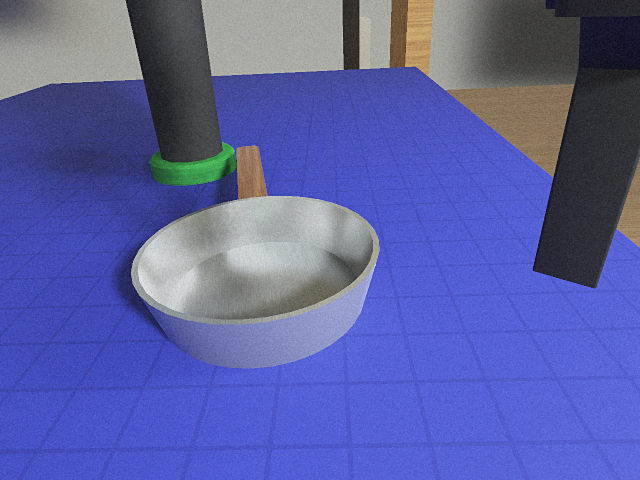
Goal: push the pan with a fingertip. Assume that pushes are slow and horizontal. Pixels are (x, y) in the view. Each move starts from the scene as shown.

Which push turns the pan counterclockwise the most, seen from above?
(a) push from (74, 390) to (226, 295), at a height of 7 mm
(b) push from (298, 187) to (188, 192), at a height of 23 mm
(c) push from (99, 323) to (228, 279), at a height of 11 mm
(b)
